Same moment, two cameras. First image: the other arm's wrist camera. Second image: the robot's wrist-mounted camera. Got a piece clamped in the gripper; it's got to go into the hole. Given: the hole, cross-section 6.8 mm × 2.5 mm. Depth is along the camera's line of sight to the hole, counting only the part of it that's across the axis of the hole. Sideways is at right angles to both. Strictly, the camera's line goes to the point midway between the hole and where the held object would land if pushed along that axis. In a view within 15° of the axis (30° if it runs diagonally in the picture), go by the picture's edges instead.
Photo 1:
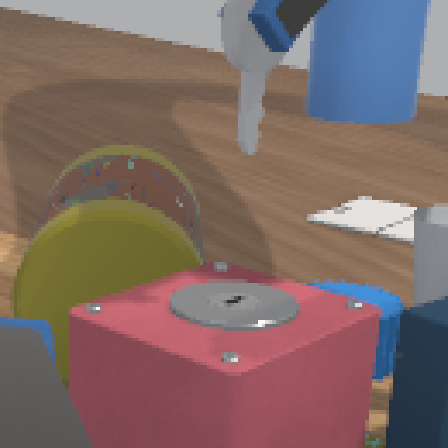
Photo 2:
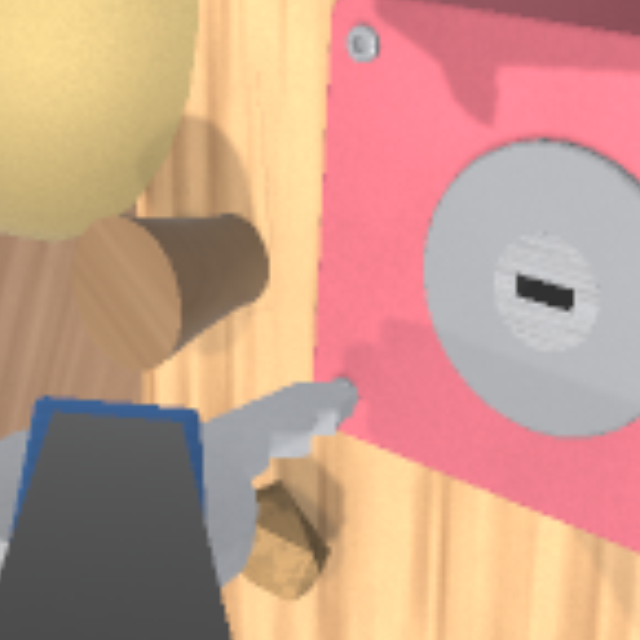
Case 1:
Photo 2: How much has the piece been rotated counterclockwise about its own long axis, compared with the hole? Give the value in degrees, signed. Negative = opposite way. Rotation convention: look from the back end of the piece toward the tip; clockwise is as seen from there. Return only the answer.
-5
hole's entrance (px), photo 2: [544, 293]
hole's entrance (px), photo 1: [234, 300]
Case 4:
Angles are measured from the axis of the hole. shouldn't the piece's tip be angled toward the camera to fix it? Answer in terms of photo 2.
yes
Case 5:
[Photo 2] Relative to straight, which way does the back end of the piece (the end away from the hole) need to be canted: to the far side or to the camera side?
Far side
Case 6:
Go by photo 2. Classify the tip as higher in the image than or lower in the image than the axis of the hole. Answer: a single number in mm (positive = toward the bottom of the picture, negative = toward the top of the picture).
1.3
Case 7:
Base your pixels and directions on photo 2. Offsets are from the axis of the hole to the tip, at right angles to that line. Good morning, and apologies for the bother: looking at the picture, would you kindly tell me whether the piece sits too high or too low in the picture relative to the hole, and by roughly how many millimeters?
Too low, by 1.3 mm
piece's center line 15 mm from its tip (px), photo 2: [232, 451]
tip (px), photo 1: [249, 153]
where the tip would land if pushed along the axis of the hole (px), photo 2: [565, 298]
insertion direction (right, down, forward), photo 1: [0.00, 0.92, 0.38]
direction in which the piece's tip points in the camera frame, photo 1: [-0.02, 0.94, 0.33]
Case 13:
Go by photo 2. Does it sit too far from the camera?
No.
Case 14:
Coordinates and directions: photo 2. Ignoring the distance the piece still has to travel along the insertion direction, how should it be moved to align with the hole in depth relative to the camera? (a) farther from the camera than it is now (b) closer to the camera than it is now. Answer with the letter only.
a
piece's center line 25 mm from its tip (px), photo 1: [257, 41]
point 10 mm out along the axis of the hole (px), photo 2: [490, 316]
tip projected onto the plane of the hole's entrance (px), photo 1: [240, 298]
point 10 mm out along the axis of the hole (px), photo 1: [236, 261]
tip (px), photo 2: [346, 397]
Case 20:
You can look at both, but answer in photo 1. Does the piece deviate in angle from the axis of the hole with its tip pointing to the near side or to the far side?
near side
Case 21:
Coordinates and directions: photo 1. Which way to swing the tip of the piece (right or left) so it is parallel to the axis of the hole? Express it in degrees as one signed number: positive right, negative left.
1
